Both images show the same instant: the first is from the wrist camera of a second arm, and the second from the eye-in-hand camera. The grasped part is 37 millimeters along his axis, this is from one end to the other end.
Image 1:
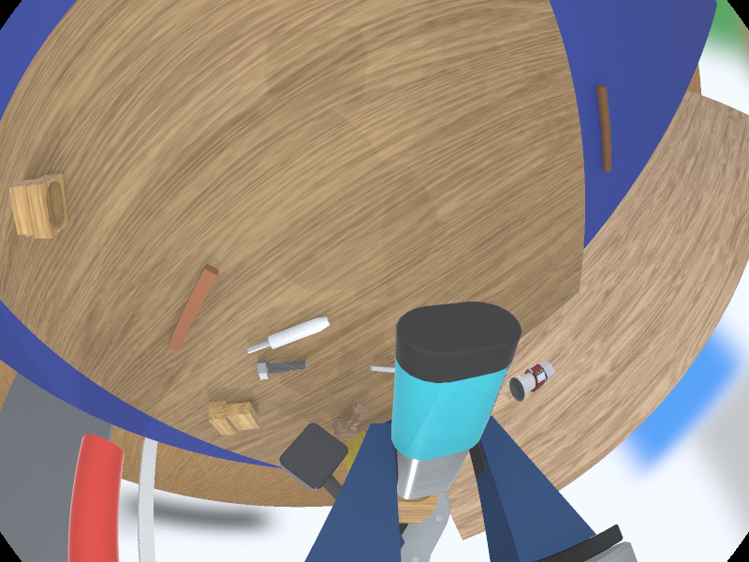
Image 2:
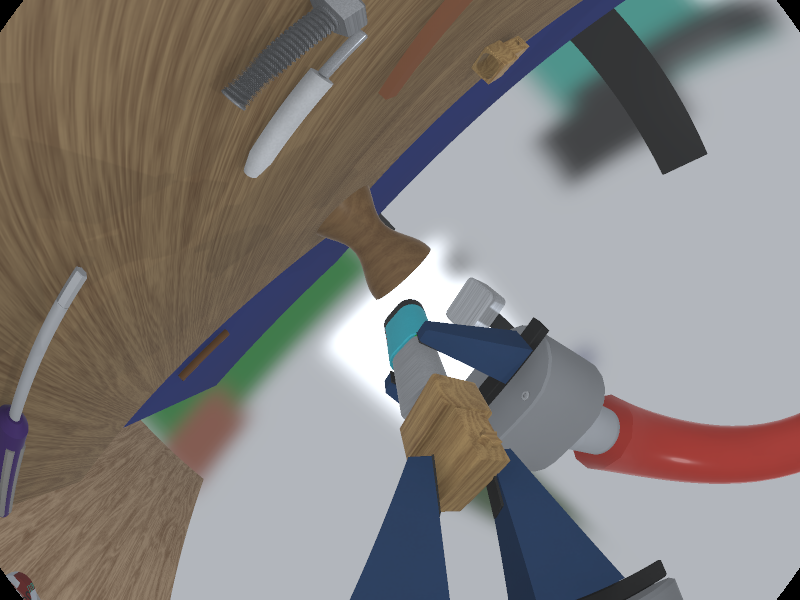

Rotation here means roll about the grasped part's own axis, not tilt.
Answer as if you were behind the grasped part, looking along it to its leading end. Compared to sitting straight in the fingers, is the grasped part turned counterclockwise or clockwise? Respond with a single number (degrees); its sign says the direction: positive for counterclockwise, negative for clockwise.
-23.9
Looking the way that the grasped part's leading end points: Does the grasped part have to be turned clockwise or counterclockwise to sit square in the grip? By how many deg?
counterclockwise, 23.9°
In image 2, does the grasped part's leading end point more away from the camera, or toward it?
away
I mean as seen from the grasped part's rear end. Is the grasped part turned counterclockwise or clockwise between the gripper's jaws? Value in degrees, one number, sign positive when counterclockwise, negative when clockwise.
-23.9
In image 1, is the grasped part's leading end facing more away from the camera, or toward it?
toward
